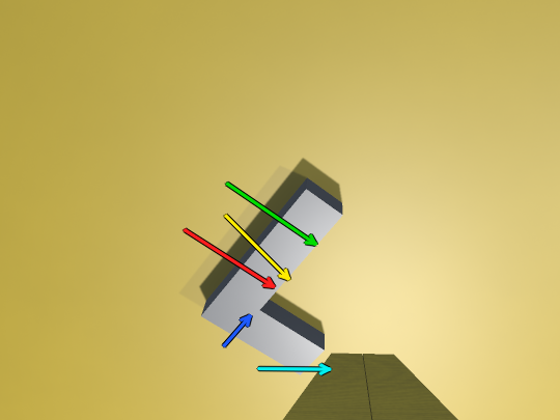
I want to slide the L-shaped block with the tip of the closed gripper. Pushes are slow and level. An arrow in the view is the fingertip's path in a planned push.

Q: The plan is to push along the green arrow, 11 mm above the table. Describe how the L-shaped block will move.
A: It slides, and turns clockwise by about 30° (seen from above).
